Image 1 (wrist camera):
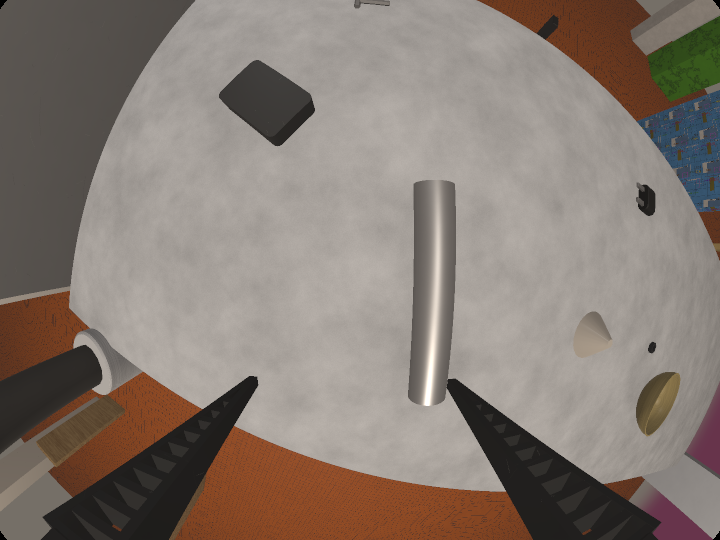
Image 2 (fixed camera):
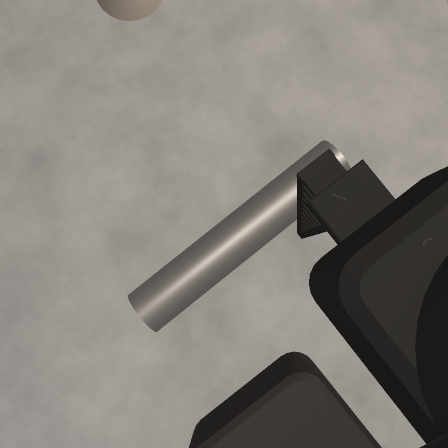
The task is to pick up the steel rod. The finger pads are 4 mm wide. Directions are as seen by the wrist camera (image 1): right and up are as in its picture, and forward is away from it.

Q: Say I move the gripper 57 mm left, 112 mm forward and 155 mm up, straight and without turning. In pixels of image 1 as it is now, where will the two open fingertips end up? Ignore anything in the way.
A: (247, 152) and (338, 148)

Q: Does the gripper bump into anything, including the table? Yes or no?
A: No

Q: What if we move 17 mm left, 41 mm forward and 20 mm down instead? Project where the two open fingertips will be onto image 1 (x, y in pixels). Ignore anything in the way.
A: (257, 384) and (396, 389)

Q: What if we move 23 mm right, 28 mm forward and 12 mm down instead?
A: (319, 384) and (469, 379)

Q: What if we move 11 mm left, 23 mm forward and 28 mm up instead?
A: (250, 309) and (415, 313)

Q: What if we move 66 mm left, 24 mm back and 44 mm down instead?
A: (138, 455) and (293, 495)
